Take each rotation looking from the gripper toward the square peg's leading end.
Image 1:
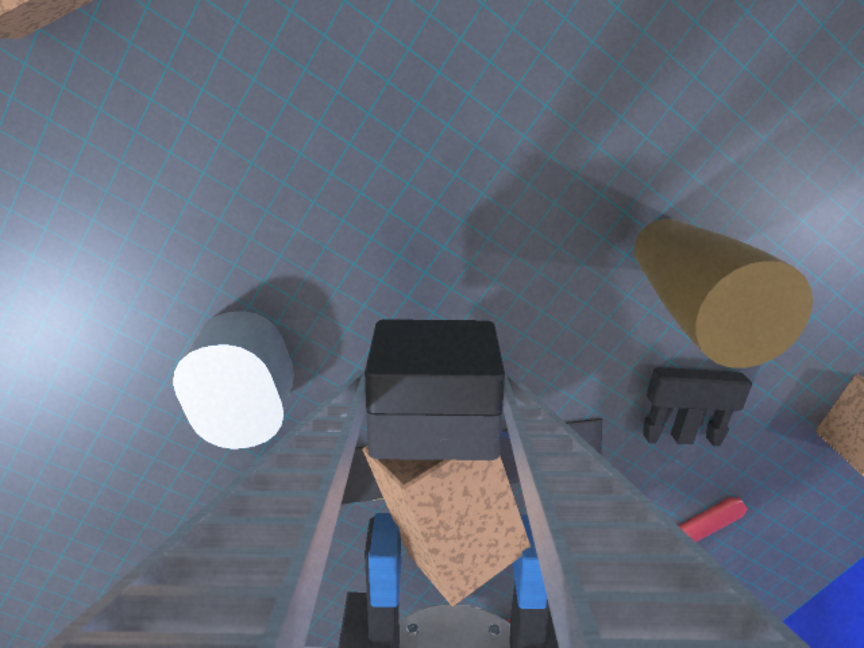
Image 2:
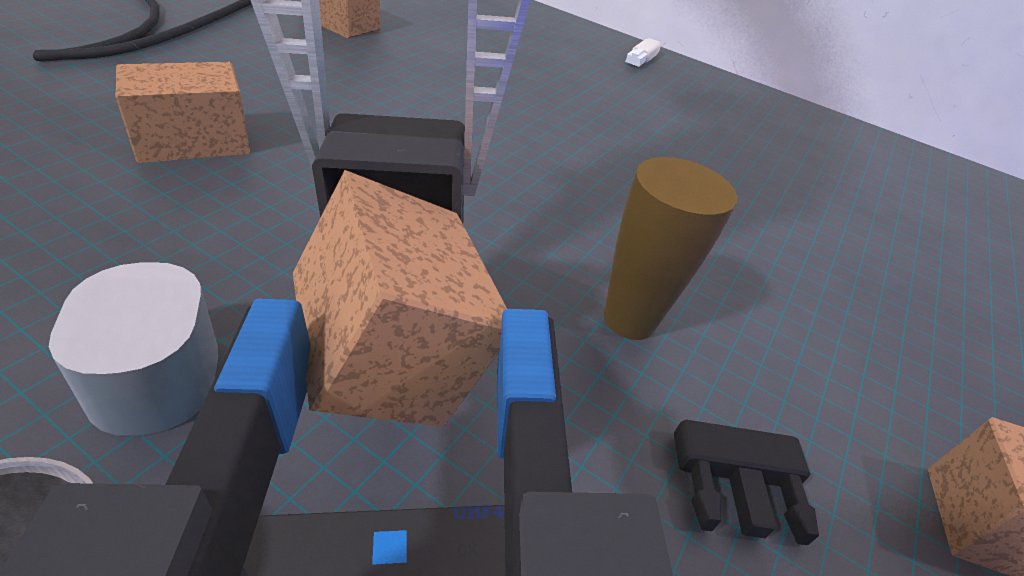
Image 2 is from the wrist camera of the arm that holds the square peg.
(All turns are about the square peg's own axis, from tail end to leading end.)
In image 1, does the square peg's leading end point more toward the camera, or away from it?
Toward

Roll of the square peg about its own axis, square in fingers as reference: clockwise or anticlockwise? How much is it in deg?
30 degrees clockwise
